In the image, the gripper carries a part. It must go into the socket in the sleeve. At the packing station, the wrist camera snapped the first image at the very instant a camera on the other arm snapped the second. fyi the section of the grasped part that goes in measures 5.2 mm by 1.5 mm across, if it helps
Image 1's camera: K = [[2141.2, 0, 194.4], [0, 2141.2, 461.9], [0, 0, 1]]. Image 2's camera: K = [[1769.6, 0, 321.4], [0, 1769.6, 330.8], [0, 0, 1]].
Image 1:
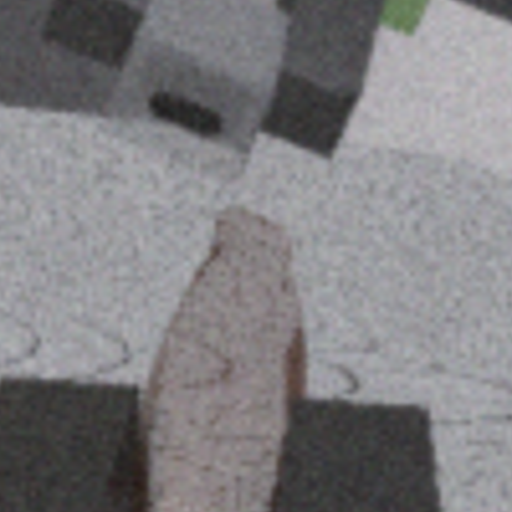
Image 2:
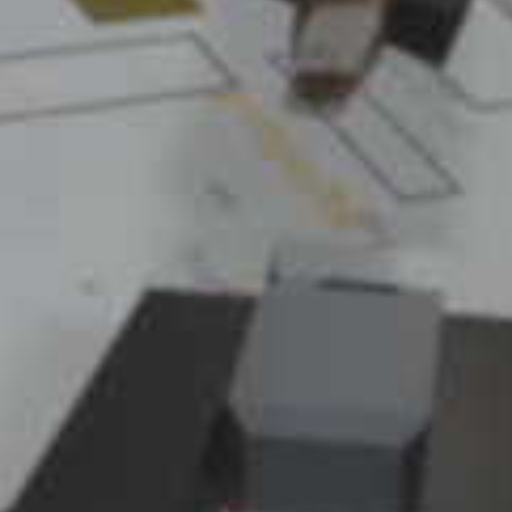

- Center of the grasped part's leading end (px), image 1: (256, 224)
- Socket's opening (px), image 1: (185, 114)
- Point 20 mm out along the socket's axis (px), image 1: (156, 208)
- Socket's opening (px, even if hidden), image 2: (359, 296)
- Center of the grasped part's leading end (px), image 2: (313, 108)
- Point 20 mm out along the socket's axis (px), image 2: (381, 188)
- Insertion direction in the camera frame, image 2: [-0.10, 0.44, -0.89]
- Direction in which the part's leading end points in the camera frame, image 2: [-0.10, 0.42, -0.90]
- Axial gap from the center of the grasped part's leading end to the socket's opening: 26 mm
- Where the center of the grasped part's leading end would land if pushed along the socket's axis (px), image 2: (271, 235)
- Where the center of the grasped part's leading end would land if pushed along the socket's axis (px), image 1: (280, 99)
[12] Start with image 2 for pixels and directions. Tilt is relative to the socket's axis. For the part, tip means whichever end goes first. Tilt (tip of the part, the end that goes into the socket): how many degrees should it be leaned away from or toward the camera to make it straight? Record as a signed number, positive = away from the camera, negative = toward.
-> 1.5°
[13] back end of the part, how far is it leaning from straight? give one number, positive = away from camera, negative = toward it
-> +1.5°
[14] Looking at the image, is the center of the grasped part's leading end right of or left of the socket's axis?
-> Left
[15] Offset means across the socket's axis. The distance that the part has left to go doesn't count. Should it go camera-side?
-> No.
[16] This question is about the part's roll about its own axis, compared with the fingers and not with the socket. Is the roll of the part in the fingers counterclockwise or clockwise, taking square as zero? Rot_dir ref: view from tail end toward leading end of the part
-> Clockwise
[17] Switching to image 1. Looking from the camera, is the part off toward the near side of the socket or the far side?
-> Near side
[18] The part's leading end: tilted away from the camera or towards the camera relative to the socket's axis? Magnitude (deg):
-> Towards, 1.5°
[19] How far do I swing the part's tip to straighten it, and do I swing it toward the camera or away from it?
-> 1.5°, away from the camera
